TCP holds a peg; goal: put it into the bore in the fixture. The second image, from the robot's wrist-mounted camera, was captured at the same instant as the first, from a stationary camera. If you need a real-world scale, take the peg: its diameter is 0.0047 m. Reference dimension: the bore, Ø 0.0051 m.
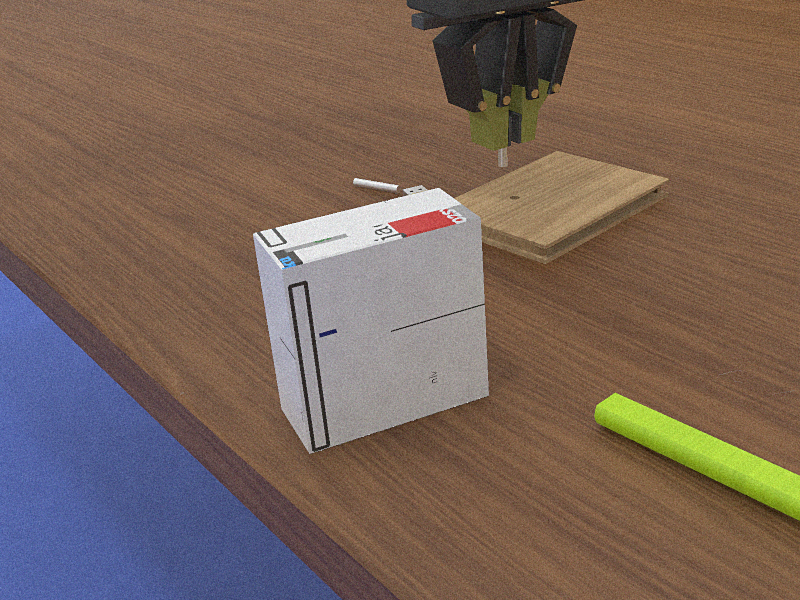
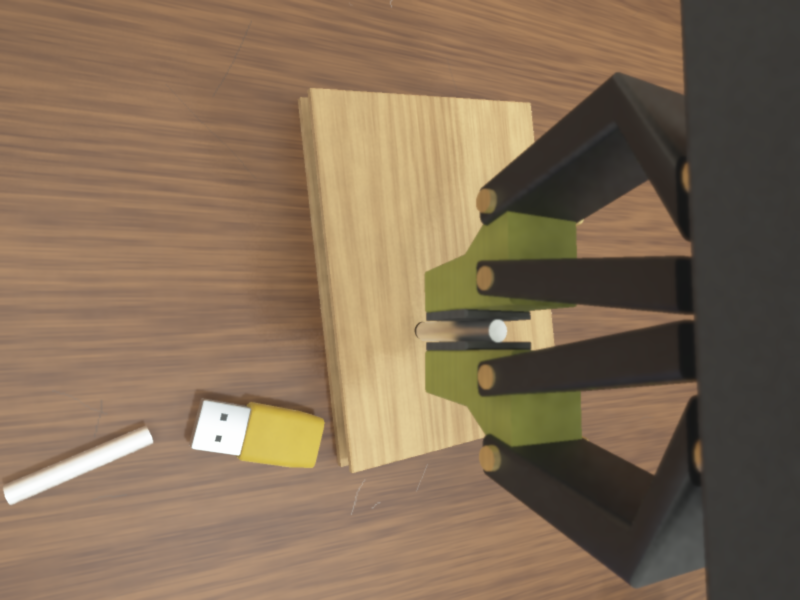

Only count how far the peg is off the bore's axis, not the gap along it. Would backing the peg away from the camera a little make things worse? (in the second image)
No

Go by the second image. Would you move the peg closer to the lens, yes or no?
No

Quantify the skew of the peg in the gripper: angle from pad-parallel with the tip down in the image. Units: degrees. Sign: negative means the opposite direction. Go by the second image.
-1

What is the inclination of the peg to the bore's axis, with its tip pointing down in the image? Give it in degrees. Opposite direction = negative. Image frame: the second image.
1
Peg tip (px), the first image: (502, 165)
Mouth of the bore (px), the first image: (514, 197)
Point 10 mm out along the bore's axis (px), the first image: (514, 180)
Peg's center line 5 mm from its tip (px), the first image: (502, 156)
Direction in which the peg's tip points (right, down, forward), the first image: [0.06, 0.88, 0.46]
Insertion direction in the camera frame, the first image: [0.08, 0.88, 0.47]
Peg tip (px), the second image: (424, 331)
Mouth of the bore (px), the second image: (422, 330)
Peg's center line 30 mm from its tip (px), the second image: (497, 330)
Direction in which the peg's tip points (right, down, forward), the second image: [-0.48, 0.05, 0.88]
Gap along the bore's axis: 15.7 mm
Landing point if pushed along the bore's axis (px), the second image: (395, 330)
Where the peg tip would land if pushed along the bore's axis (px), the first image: (503, 193)
